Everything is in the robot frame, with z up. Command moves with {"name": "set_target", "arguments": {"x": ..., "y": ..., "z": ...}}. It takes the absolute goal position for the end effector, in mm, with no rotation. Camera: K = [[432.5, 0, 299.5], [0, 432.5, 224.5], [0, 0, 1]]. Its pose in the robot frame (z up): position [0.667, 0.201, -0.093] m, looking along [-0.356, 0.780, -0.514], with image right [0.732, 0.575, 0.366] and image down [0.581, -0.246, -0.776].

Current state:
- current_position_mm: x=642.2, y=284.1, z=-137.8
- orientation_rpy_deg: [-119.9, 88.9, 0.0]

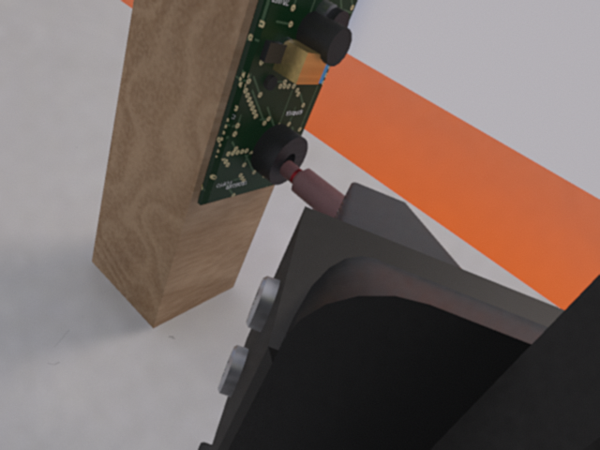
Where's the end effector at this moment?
x=642.2, y=284.1, z=-137.8
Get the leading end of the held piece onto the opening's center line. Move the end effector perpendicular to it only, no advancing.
{"name": "set_target", "arguments": {"x": 642.2, "y": 285.5, "z": -136.7}}
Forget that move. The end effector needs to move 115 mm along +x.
{"name": "set_target", "arguments": {"x": 757.2, "y": 284.1, "z": -137.8}}
